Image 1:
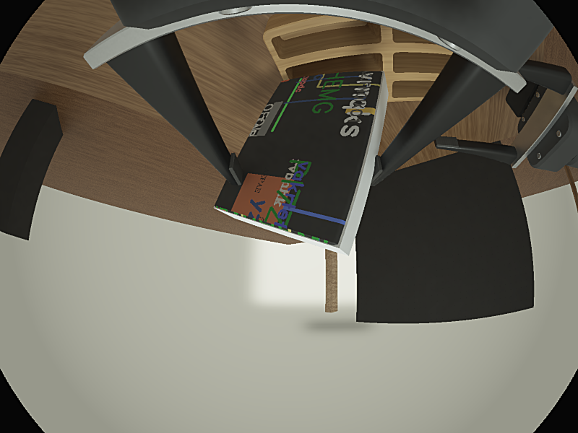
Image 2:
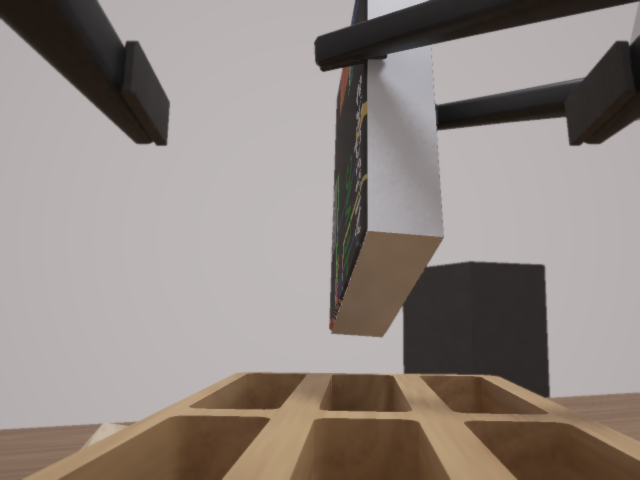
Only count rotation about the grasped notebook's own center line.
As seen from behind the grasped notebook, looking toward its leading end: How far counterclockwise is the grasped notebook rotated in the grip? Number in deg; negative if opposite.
29
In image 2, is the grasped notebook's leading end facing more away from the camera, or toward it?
Toward
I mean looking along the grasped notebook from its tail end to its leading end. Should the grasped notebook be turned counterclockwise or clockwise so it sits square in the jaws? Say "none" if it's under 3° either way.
Clockwise
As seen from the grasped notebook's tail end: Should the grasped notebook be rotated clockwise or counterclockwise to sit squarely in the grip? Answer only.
Clockwise
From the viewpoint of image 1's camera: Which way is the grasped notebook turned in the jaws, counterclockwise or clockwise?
Counterclockwise
